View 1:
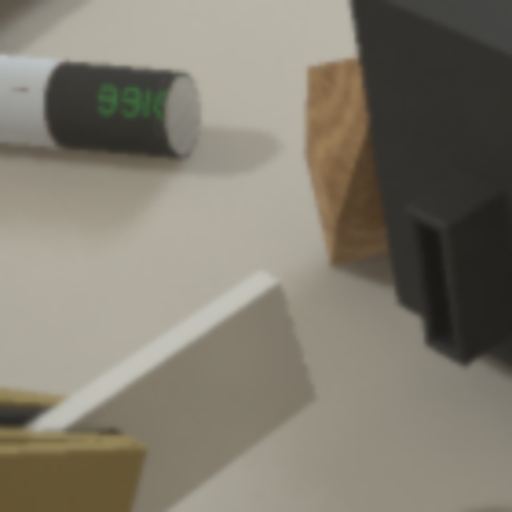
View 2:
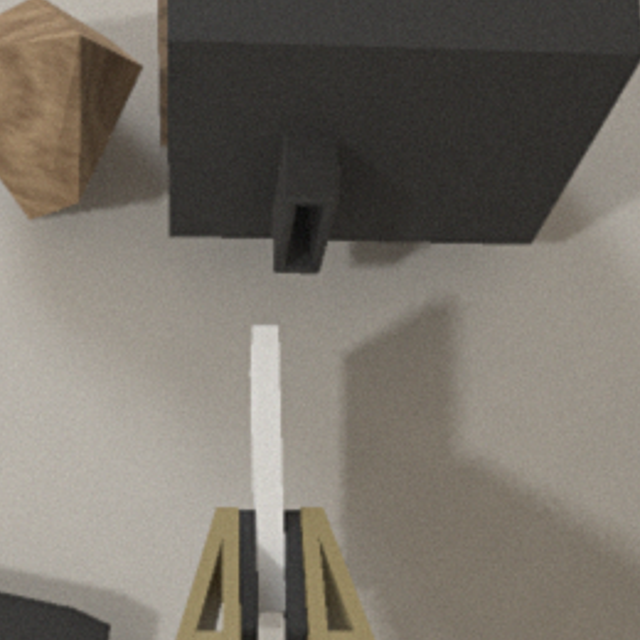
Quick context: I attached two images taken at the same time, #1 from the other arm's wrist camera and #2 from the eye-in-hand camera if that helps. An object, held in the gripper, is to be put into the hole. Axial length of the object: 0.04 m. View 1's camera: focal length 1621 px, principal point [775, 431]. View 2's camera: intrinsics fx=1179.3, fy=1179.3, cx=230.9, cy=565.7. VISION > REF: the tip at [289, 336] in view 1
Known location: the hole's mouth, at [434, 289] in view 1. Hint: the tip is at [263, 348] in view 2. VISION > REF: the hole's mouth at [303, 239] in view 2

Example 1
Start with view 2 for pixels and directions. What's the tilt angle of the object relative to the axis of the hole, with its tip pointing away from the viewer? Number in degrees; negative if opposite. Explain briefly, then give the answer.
If it were straight, the object would be seen about 66° from end-on
It's seen about 69° from end-on
Its rear end leans 69 - 66 = 3° away from the viewer, so its tip points toward the viewer
Answer: -3

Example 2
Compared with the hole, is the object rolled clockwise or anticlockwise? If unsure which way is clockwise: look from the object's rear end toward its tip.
Anticlockwise

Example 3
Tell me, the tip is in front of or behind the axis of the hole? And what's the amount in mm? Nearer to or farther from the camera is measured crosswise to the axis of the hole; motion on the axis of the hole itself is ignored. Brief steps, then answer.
View 2: tip at [263, 348], hole at [303, 239]
View 1: tip at [289, 336], hole at [434, 289]
Let g be the gap along the axis, d the offset away from view 2's camera, and s the offset to the right in view 2
s ≈ -6.1 mm
In view 2 it looks 14.9 mm out along the axis: 0.88 g + 0.48 d + 0.01 s = 14.9
In view 1 it looks -4.8 mm across the axis (down is positive): 0.78 d + 0.63 s = -4.8
Solving: g = 17.7 mm, d = -1.2 mm
Answer: In front, 1.2 mm
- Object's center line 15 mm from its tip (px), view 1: [189, 407]
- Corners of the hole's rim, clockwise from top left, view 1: [414, 221], [437, 233], [454, 354], [431, 342]
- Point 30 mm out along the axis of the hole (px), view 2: [306, 431]
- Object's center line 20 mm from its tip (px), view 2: [266, 483]
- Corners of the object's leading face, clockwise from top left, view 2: [252, 324], [278, 324], [273, 370], [250, 370]
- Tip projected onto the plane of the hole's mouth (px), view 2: [262, 236]
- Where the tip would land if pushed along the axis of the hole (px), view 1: [399, 266]
